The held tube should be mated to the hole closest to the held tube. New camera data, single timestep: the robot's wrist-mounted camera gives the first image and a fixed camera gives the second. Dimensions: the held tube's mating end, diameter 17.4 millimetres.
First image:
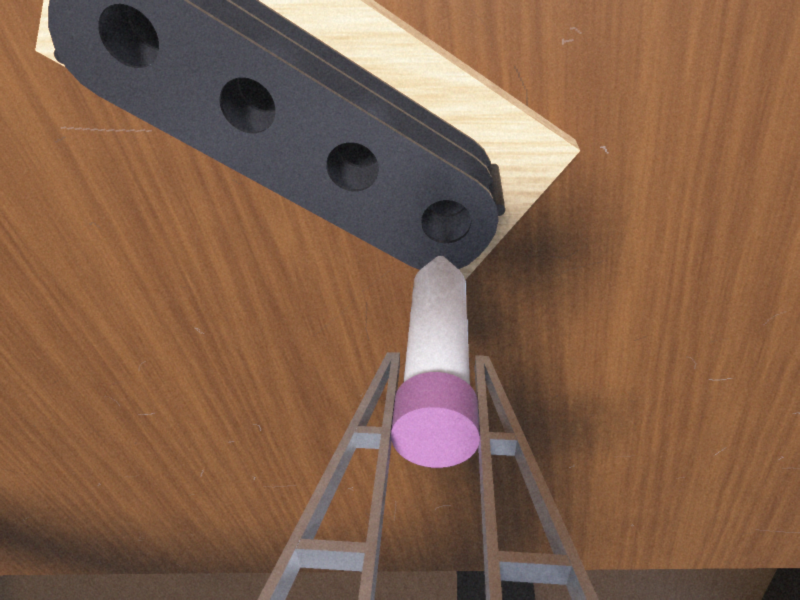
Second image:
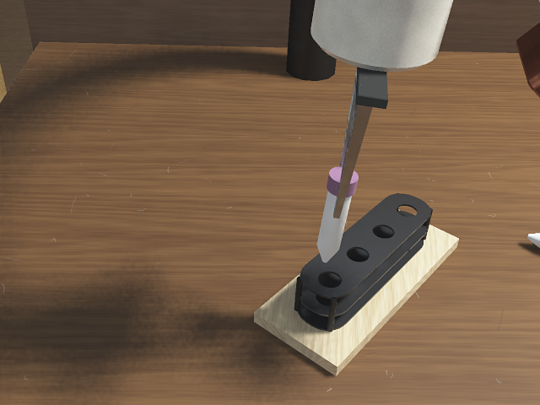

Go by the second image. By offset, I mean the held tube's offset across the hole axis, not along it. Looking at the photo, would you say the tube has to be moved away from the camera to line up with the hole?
No
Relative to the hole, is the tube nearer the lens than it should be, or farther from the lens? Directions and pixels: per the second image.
Farther
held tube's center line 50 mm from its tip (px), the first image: (437, 351)
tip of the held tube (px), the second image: (324, 260)
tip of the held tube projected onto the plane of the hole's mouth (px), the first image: (441, 234)
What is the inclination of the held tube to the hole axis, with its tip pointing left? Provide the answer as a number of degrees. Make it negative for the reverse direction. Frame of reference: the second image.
4
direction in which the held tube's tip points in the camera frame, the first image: [0.08, -0.57, 0.82]
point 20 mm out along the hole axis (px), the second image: (332, 260)
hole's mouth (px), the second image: (329, 279)
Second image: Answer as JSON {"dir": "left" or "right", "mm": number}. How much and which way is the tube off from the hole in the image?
{"dir": "left", "mm": 6}
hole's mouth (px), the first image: (446, 222)
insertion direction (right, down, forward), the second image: [-0.03, 0.80, 0.60]
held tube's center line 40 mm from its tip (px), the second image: (333, 221)
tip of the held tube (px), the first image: (440, 261)
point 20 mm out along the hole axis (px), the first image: (445, 252)
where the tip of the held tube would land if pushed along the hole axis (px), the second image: (322, 277)
